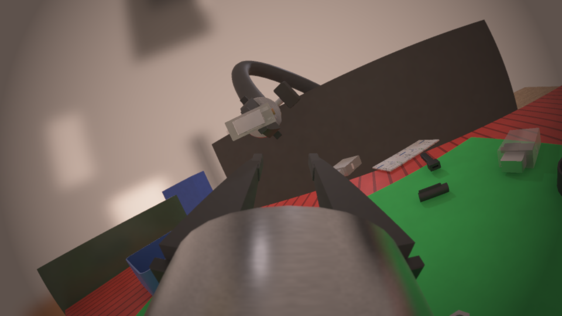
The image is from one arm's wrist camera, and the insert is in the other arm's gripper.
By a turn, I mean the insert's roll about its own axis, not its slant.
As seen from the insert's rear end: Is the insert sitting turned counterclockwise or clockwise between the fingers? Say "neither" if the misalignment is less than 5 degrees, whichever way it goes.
counterclockwise

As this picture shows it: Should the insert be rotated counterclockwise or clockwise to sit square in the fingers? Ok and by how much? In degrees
counterclockwise, 19.1 degrees
